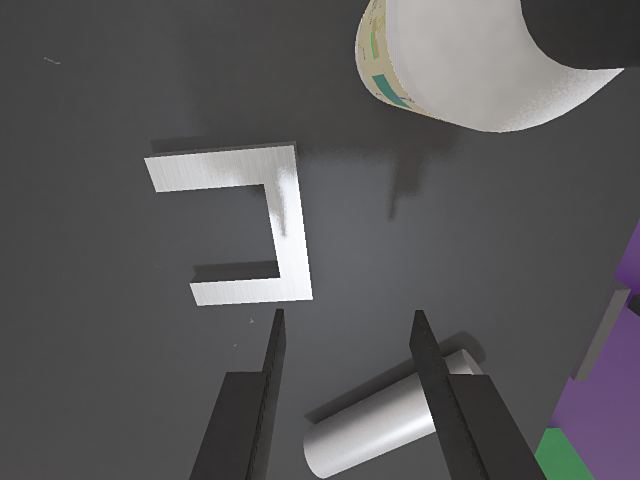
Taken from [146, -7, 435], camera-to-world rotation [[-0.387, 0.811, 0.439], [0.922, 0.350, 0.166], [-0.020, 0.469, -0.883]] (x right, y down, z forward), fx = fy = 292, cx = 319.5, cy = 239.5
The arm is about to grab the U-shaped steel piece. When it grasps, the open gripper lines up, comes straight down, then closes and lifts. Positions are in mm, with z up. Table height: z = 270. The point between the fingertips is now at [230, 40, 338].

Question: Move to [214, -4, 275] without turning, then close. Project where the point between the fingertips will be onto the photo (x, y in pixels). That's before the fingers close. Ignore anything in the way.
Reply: [284, 207]

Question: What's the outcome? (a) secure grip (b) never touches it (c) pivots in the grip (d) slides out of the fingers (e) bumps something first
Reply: a

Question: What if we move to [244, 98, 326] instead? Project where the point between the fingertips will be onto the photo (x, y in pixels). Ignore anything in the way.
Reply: [433, 361]

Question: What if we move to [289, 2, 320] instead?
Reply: [239, 354]

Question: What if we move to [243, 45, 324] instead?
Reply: [343, 326]

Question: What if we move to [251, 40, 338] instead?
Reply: [328, 357]

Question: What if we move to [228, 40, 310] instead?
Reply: [346, 284]

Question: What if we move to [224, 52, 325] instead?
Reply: [374, 307]

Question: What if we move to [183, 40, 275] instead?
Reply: [376, 189]

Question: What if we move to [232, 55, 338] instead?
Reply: [375, 339]
